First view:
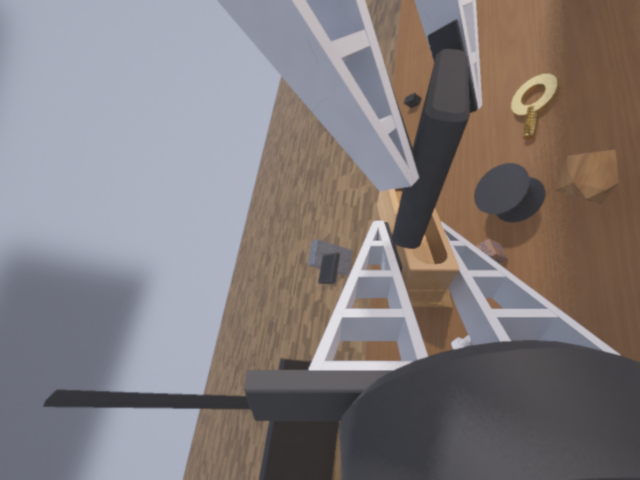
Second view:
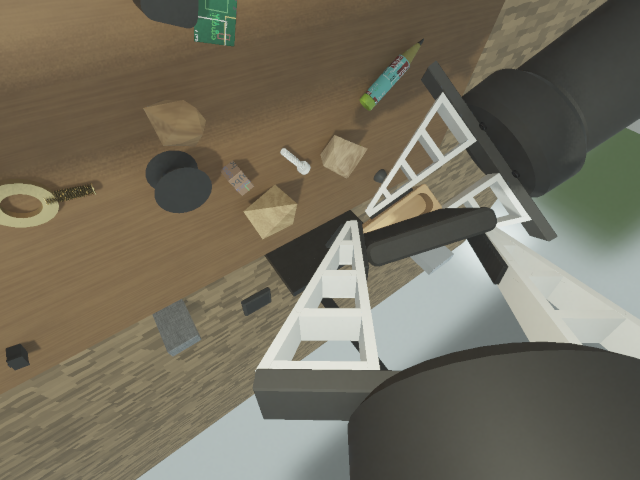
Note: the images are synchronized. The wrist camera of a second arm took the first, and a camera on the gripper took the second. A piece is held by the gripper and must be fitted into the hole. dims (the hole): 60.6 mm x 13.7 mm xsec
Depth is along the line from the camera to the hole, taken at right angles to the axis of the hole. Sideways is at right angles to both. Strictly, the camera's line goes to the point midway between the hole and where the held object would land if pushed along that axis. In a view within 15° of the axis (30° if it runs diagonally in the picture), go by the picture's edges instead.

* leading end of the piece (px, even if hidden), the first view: [412, 201]
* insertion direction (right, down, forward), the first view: [0.00, 0.67, 0.74]
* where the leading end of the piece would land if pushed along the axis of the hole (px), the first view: [408, 215]
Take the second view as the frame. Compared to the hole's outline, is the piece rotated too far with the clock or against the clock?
with
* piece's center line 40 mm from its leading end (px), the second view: [424, 235]
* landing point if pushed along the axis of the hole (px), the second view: [398, 229]
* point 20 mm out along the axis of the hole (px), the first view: [428, 173]
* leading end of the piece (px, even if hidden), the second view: [401, 230]
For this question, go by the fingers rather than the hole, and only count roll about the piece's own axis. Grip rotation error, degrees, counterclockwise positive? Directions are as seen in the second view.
+18.1°
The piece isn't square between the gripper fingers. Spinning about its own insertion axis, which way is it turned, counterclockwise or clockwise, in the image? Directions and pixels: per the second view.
counterclockwise
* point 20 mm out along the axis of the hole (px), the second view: [398, 229]
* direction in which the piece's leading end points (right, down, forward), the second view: [0.02, -0.09, 1.00]
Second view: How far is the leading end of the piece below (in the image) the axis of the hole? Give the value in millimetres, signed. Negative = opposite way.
1.3
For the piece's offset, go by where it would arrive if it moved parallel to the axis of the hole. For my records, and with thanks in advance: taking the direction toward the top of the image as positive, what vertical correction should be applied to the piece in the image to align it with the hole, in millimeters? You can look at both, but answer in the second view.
+1.3 mm
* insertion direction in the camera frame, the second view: [0.02, -0.09, 1.00]
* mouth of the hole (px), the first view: [415, 210]
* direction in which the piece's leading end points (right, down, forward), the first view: [0.01, 0.68, 0.73]
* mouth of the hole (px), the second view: [390, 227]
